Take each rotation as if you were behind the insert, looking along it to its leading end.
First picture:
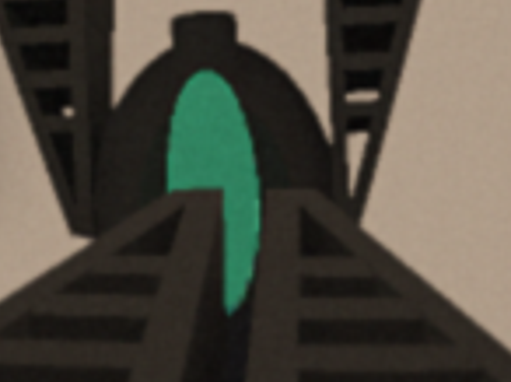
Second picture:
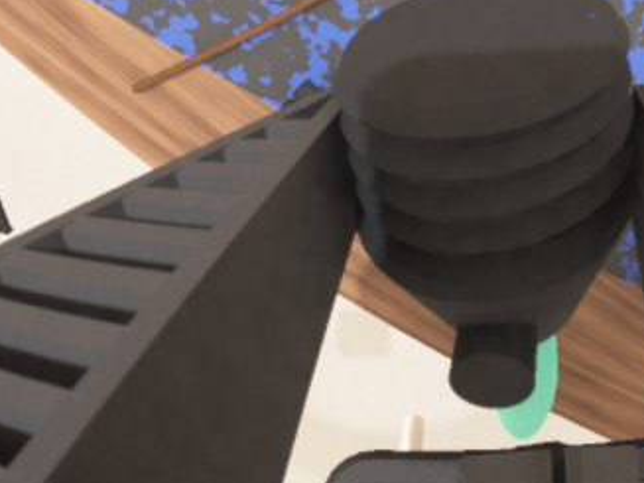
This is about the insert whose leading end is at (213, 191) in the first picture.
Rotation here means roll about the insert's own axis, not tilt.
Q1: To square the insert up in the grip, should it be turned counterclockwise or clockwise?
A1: Counterclockwise

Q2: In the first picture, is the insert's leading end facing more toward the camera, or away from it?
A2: Toward

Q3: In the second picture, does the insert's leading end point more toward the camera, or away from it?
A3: Away
